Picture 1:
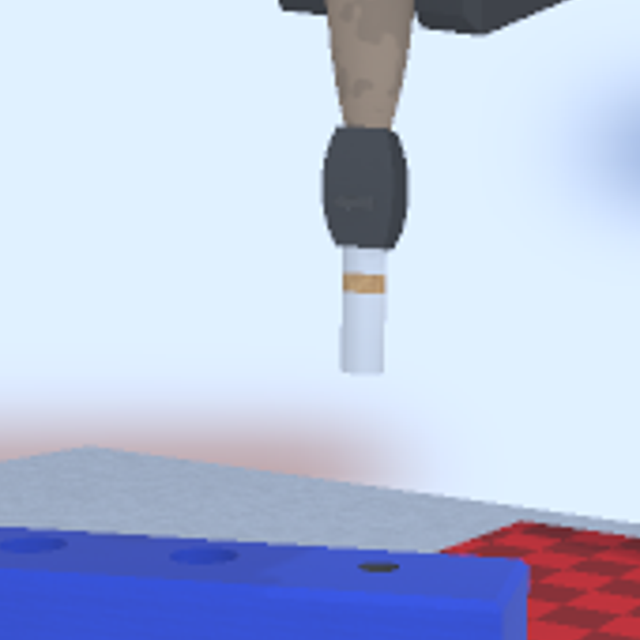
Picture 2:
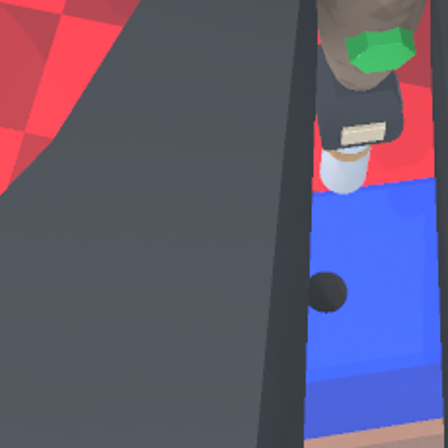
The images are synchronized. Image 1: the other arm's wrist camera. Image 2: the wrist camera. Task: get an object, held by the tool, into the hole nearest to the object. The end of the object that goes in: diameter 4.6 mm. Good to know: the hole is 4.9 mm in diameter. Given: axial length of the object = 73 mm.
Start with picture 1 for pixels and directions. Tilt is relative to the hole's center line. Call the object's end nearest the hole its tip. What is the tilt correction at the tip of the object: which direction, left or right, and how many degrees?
Right, 2°

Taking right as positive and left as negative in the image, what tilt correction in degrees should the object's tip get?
2°

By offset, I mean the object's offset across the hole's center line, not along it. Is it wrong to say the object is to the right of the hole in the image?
Yes

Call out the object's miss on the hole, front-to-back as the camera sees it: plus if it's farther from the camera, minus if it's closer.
-3.7 mm

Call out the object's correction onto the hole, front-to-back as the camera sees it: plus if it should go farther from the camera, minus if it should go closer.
+3.7 mm

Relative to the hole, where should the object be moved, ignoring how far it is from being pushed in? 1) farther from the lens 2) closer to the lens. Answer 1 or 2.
1
